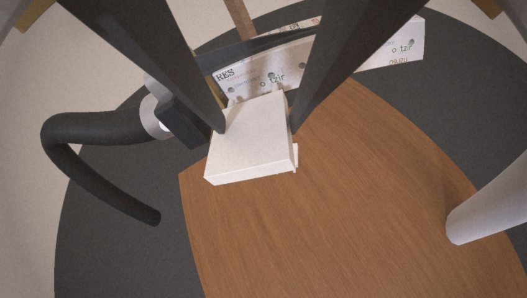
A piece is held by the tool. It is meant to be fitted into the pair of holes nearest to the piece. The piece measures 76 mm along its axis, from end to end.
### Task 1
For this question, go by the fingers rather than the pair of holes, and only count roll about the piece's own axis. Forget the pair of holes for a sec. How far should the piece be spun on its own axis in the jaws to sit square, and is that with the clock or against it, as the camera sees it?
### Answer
23 degrees with the clock
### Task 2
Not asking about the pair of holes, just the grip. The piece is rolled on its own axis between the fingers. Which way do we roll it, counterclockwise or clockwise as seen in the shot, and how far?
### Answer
Clockwise, 23°
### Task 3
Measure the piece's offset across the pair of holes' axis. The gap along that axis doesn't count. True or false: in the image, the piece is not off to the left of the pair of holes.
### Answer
True
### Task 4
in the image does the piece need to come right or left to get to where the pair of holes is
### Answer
left
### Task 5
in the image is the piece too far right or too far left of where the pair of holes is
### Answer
too far right
